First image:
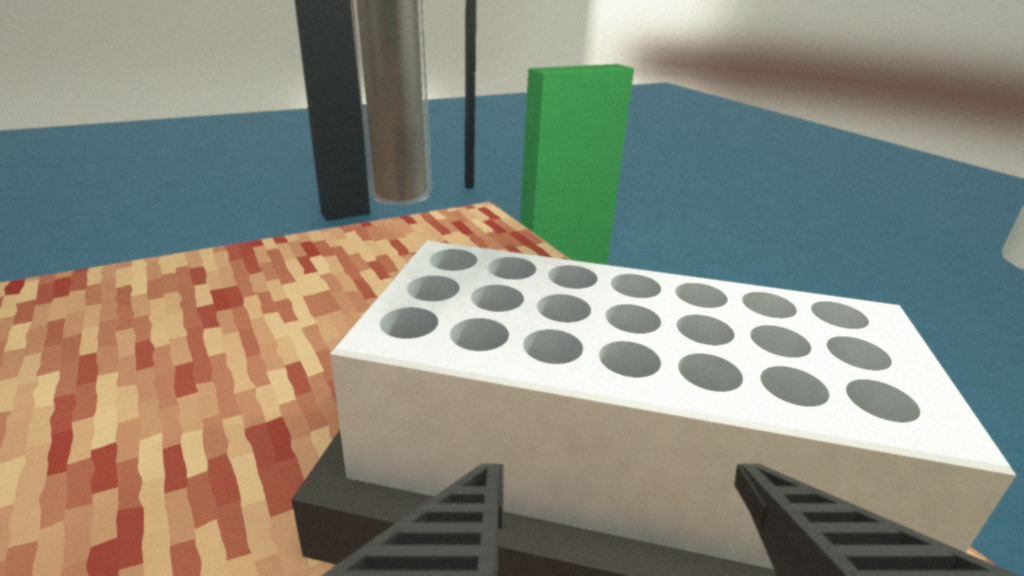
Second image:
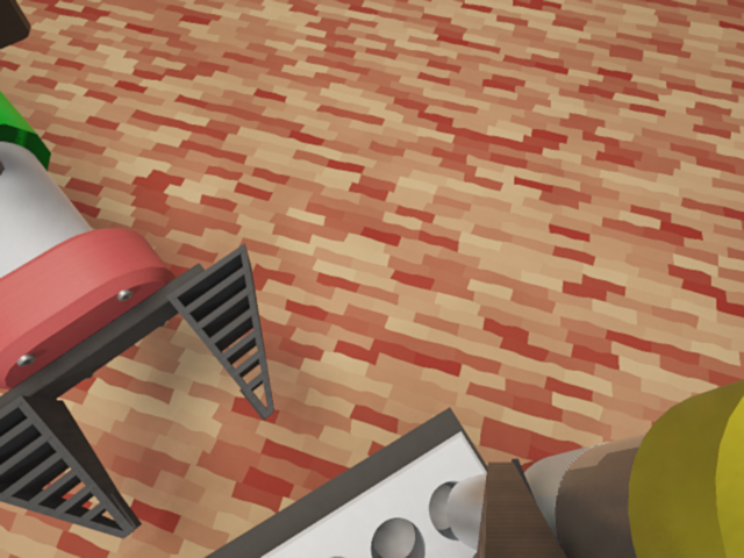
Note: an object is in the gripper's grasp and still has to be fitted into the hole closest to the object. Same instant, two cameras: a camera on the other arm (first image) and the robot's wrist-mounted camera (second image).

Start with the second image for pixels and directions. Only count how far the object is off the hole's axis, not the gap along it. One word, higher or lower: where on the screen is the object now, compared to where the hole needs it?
higher

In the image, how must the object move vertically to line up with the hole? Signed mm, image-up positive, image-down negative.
-1.1 mm

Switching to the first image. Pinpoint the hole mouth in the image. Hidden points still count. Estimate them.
(409, 322)

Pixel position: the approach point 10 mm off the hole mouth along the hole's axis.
(407, 296)

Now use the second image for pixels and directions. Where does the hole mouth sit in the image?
(455, 510)

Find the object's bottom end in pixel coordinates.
(478, 512)

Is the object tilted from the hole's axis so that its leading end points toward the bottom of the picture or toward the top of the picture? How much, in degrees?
1.2° down

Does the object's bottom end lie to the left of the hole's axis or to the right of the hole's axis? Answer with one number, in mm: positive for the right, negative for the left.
-0.8

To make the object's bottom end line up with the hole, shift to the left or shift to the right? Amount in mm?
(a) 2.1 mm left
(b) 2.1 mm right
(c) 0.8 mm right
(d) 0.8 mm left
c

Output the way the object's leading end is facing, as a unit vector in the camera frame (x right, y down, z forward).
[0.00, 0.44, 0.90]

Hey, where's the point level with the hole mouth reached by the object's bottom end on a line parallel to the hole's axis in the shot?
(452, 506)

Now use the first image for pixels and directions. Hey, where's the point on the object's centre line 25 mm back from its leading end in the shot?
(395, 107)

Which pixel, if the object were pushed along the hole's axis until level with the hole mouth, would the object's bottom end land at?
(408, 324)

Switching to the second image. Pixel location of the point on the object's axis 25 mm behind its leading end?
(502, 514)

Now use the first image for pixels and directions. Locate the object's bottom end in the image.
(401, 194)

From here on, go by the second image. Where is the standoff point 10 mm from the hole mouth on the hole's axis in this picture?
(460, 511)

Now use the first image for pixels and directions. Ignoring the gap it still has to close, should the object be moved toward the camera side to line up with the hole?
No

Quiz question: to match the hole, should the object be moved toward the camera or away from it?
Away from it
